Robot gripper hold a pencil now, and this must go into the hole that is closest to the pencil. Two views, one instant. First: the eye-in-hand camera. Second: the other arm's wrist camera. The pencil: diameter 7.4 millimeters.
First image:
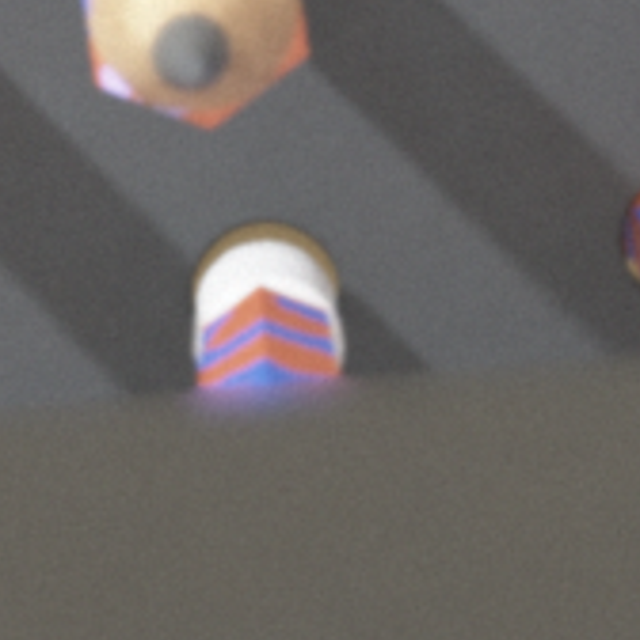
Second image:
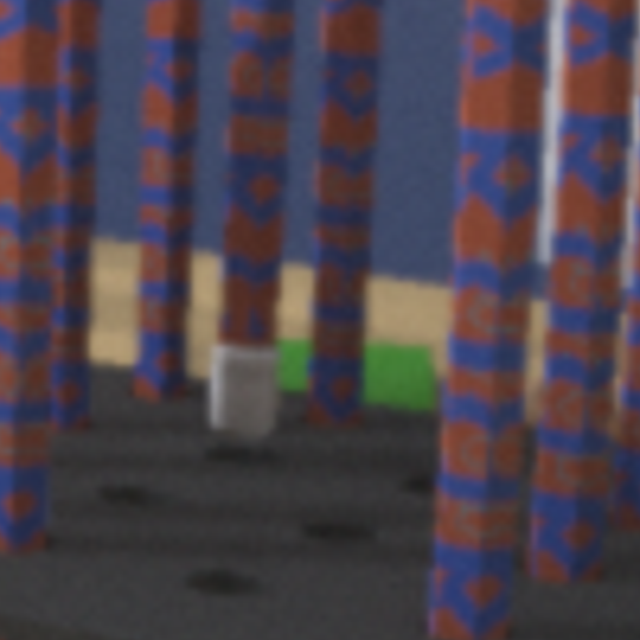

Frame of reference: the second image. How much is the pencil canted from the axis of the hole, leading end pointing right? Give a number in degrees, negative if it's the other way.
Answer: -1

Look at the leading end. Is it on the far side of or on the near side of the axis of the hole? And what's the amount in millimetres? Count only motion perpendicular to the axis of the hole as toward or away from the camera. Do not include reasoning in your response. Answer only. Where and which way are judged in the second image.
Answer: 0.0 mm

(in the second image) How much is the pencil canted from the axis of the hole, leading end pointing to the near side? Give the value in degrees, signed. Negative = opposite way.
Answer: 0
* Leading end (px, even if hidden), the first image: [266, 306]
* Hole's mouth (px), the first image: [266, 296]
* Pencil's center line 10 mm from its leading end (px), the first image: [269, 351]
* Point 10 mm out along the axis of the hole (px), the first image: [269, 338]
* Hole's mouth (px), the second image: [241, 454]
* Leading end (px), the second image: [242, 432]
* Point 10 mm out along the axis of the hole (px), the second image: [245, 366]
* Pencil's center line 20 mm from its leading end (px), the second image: [252, 256]
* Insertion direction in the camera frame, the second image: [-0.02, 0.96, 0.27]
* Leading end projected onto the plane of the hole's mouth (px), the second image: [241, 454]
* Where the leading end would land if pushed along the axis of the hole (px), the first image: [265, 296]
